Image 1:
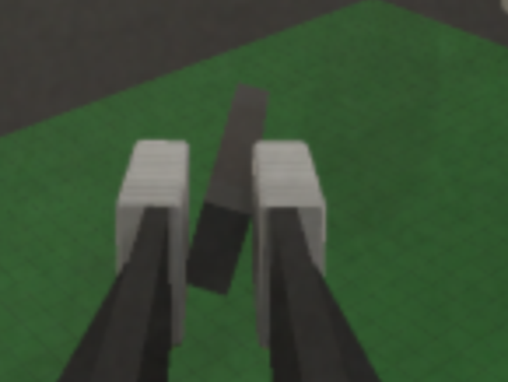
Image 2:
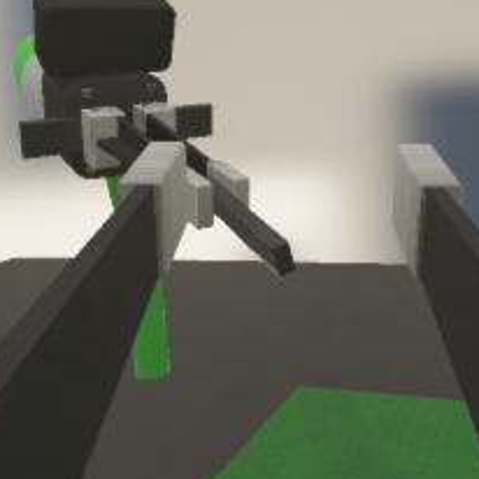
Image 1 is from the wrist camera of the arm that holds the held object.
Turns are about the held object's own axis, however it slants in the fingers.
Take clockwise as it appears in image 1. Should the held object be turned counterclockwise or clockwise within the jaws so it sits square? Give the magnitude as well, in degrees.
counterclockwise, 15 degrees

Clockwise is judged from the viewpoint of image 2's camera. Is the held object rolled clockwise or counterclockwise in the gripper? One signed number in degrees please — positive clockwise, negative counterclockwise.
-15

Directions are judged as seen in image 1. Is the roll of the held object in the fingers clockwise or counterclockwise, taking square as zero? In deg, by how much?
clockwise, 15 degrees

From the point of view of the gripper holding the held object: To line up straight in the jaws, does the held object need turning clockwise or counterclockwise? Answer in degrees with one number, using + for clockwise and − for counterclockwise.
-15
